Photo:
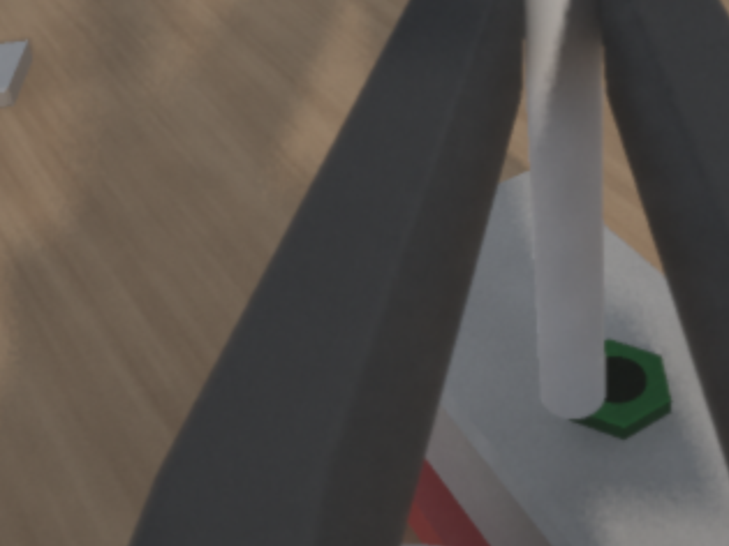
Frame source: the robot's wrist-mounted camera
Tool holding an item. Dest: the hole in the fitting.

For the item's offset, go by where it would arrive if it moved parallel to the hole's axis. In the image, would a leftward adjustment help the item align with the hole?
No

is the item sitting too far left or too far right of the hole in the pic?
too far left

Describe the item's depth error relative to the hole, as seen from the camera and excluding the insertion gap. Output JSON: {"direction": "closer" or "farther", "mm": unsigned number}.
{"direction": "closer", "mm": 9.8}

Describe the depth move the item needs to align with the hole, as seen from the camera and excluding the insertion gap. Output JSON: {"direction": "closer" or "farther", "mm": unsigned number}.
{"direction": "farther", "mm": 9.8}

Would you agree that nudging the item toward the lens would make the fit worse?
Yes
